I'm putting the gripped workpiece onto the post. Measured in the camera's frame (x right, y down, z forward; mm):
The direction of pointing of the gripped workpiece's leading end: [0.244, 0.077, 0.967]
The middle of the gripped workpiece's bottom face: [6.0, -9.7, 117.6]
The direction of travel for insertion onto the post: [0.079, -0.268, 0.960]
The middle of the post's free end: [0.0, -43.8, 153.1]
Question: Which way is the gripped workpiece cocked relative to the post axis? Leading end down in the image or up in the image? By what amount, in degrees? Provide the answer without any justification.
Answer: 20 degrees down
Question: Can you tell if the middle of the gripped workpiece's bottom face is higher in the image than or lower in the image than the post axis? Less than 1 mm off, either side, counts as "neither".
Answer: lower
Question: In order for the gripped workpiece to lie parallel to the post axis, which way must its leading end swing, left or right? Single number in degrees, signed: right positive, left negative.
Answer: -10
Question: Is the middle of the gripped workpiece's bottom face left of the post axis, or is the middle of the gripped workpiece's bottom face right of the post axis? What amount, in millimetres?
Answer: 9 mm right
